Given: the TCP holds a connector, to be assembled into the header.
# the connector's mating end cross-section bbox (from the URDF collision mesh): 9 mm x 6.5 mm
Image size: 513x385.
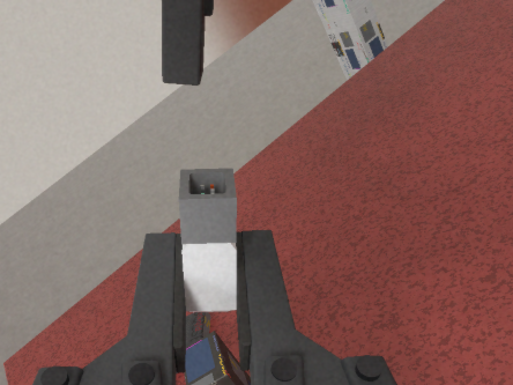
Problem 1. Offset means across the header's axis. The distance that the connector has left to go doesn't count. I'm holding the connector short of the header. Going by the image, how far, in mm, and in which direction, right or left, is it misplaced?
3.6 mm, left

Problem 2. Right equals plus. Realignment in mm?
3.6 mm

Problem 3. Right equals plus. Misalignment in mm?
-3.6 mm

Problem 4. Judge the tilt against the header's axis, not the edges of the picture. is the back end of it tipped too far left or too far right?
right

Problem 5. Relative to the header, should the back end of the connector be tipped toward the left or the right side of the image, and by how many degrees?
Toward the left side, 4.0 degrees

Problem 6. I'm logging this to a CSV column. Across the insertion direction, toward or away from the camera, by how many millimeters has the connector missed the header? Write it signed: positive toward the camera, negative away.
0.9
